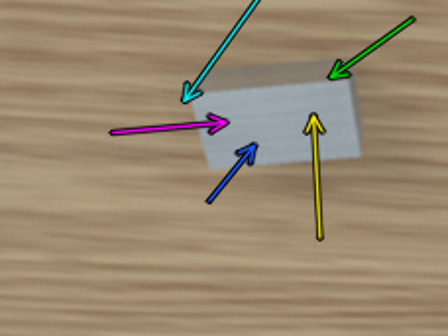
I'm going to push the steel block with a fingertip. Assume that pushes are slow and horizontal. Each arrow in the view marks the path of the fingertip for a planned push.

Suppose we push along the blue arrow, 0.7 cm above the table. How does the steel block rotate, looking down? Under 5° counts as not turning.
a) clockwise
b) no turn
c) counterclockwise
a
